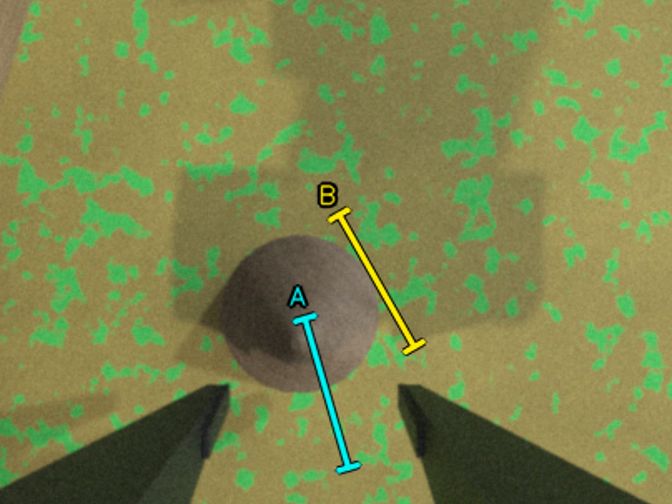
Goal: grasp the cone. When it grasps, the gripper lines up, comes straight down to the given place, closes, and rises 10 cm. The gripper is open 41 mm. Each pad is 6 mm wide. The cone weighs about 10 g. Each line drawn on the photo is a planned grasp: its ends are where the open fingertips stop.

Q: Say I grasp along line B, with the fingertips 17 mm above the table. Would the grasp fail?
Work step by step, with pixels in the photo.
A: Open fingertips: [339, 214] and [414, 346]
Way in: clear.
Between the pads: nothing. They close 13 mm to the side of it.
Answer: Yes
